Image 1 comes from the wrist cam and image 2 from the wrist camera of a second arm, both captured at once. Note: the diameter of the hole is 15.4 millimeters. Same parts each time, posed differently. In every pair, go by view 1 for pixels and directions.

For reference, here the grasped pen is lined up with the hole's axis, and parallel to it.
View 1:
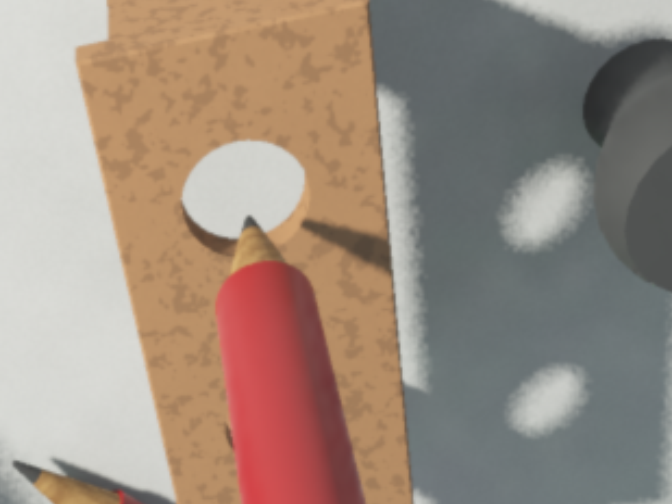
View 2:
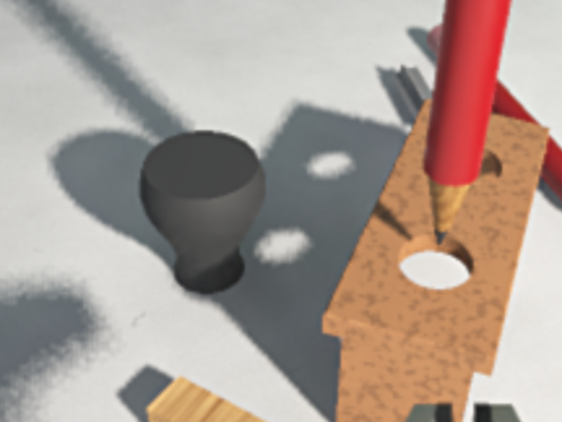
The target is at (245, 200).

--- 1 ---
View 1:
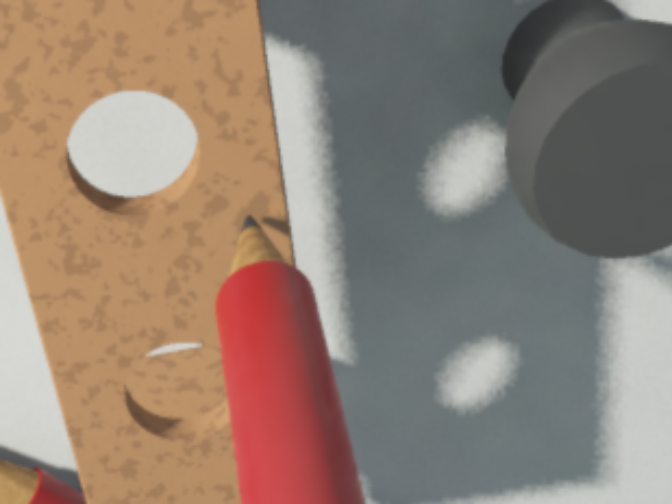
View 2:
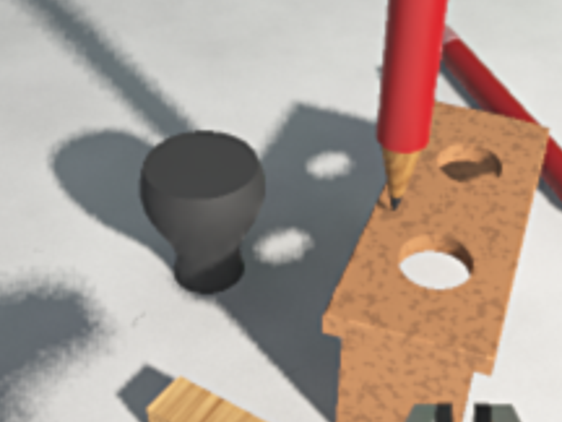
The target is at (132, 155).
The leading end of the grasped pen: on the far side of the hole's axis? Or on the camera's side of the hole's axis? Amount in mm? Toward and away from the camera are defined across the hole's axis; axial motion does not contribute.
9.5 mm to the far side
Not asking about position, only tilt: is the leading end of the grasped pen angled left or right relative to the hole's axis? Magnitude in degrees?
0 degrees
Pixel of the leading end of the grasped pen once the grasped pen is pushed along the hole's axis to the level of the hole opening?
(247, 213)
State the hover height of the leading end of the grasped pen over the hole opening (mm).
1.6

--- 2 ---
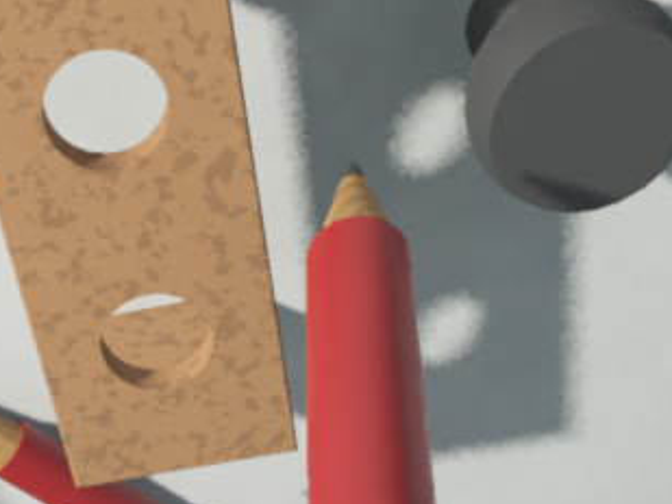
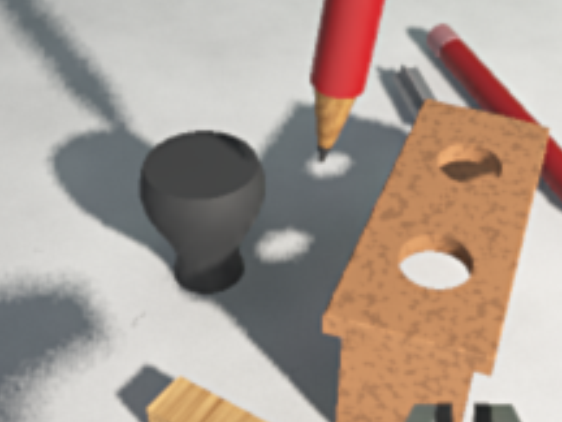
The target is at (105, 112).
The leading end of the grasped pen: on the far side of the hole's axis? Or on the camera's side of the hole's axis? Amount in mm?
6.7 mm to the far side
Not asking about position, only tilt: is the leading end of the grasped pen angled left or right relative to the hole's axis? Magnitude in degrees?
7 degrees right
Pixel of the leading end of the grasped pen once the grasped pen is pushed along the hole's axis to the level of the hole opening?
(337, 117)
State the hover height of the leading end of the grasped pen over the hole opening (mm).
12.8

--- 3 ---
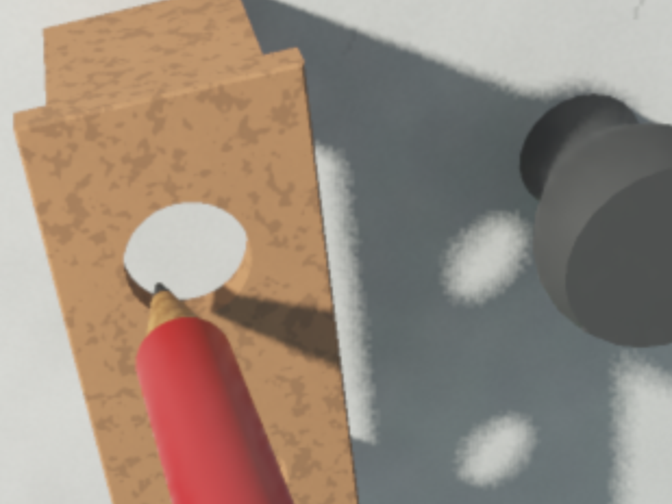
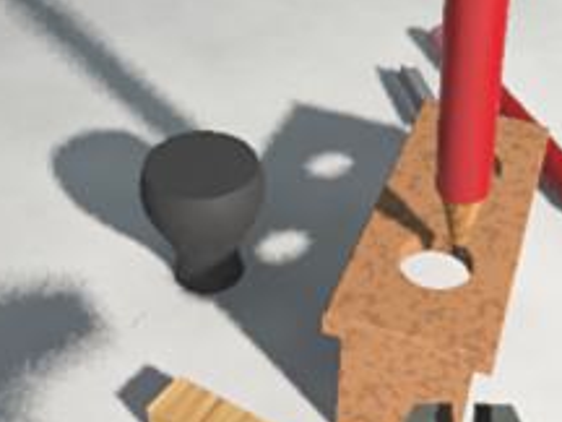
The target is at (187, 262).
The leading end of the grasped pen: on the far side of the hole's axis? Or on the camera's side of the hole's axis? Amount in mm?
2.3 mm to the far side
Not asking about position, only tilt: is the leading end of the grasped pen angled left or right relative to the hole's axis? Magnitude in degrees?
4 degrees left
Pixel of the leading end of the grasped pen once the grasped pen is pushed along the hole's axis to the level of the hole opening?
(158, 285)
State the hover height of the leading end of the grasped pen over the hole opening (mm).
0.2
